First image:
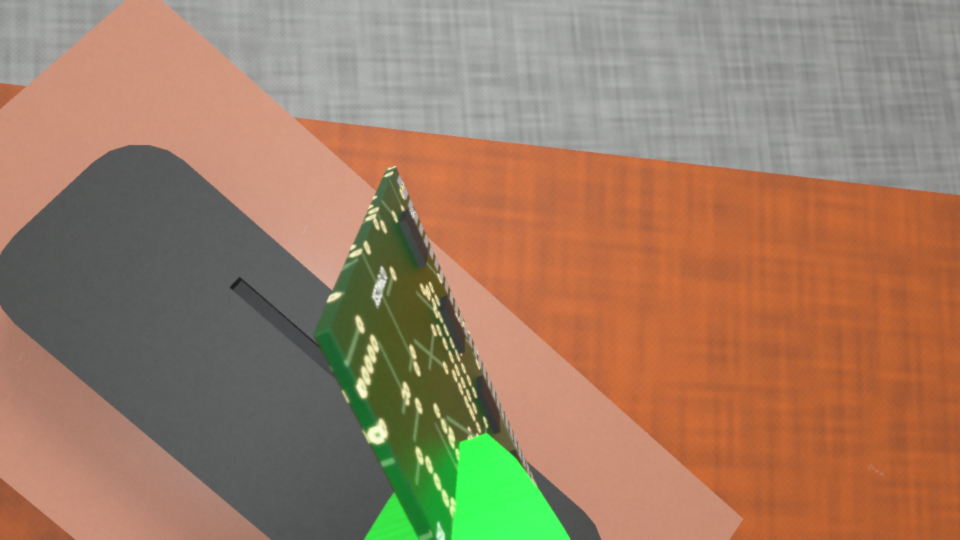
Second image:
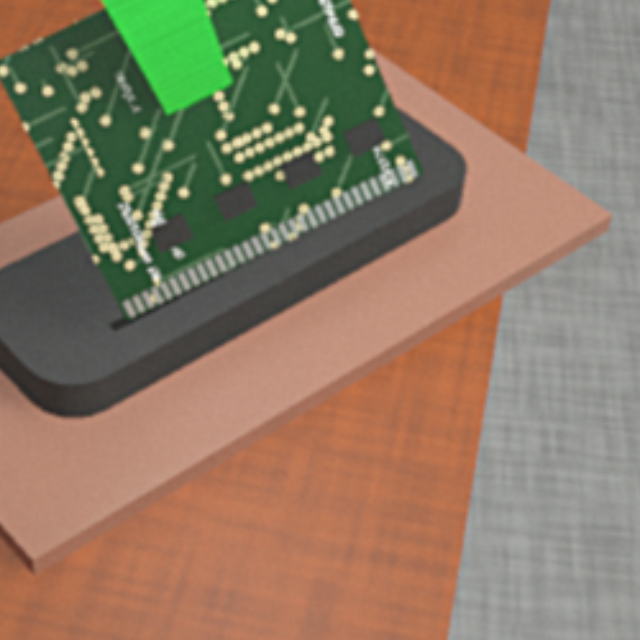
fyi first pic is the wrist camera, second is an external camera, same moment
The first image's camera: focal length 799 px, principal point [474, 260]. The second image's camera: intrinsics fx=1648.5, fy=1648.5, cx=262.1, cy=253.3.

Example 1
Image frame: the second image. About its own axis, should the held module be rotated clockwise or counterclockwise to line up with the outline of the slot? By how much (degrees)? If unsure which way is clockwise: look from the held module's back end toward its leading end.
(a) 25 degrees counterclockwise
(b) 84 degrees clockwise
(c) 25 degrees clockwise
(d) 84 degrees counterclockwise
a

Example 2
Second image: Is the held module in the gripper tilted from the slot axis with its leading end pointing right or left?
Right

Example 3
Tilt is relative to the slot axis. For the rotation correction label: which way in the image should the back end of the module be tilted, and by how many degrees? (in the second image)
Right, 27°

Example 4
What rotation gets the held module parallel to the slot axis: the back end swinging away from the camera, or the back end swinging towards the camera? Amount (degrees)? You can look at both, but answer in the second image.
Towards, 17 degrees

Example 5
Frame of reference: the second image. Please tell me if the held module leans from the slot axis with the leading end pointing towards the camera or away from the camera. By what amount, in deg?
Towards, 17 degrees

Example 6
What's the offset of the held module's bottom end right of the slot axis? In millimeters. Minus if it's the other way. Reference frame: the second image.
7

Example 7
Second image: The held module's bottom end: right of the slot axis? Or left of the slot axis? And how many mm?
Right, 7 mm

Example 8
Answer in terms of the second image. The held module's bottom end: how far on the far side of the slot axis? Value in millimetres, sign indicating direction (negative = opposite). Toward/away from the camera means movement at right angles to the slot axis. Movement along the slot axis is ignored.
-15

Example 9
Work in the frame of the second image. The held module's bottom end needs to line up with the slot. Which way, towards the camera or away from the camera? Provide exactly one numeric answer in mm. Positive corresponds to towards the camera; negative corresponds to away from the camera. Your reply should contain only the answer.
-15

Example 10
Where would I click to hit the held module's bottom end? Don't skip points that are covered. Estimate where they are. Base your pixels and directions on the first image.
[472, 350]

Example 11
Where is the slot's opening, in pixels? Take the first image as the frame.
[376, 405]

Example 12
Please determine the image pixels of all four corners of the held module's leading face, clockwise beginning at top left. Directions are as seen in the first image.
[389, 176], [399, 172], [544, 500], [535, 503]

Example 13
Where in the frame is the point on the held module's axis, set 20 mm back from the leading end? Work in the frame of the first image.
[472, 415]

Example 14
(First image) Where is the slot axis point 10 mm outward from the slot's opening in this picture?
[383, 407]

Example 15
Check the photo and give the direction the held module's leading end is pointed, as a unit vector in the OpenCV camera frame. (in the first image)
[0.00, -0.34, 0.94]

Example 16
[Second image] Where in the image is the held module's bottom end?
[275, 246]

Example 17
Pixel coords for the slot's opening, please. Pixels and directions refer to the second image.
[238, 261]

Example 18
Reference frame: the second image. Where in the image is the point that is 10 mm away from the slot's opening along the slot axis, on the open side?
[240, 225]

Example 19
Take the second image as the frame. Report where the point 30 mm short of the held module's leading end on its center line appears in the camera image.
[213, 115]

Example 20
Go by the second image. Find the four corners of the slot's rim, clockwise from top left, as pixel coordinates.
[108, 323], [349, 197], [357, 203], [116, 331]

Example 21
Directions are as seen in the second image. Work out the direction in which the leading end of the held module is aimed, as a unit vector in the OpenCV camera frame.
[0.40, 0.83, 0.39]

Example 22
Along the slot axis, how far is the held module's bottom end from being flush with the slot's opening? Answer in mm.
18 mm

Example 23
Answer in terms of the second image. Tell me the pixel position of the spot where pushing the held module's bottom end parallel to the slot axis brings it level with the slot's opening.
[270, 310]

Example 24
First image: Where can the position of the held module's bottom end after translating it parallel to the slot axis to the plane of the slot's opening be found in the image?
[451, 354]
